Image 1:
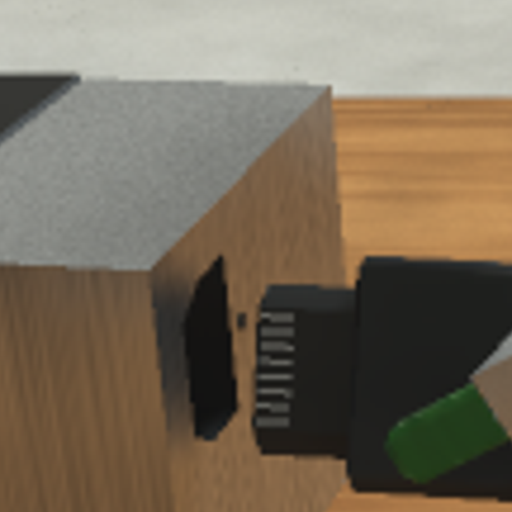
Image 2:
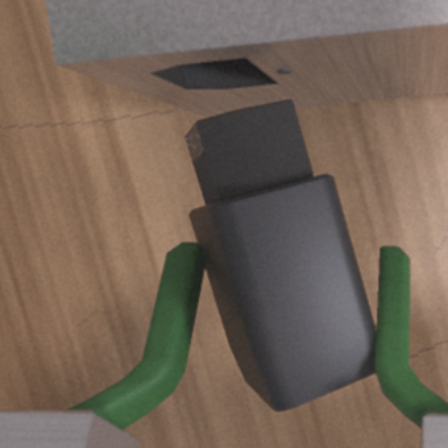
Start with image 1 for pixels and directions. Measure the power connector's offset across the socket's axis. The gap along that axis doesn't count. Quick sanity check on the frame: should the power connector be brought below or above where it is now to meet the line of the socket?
Above
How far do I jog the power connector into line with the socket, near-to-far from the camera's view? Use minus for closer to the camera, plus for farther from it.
-1.7 mm
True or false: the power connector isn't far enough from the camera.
False
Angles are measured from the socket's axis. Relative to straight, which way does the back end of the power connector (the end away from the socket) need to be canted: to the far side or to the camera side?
Camera side
